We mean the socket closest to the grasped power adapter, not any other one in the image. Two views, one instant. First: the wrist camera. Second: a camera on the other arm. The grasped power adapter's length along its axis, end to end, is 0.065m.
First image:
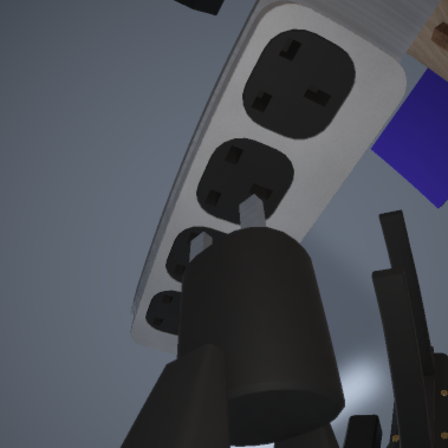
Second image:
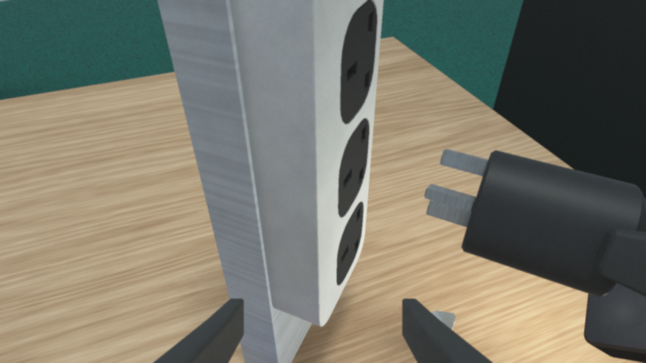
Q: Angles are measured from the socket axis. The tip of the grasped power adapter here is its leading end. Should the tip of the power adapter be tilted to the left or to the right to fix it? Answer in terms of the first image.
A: The tip should be tilted to the right.
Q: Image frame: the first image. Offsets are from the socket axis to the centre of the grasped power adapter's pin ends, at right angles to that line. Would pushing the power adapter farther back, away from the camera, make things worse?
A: Yes
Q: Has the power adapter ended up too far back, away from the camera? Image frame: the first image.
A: Yes
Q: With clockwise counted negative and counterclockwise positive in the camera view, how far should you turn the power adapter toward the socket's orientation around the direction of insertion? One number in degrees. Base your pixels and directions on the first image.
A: +25°
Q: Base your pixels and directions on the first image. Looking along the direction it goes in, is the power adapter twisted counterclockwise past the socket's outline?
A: No.
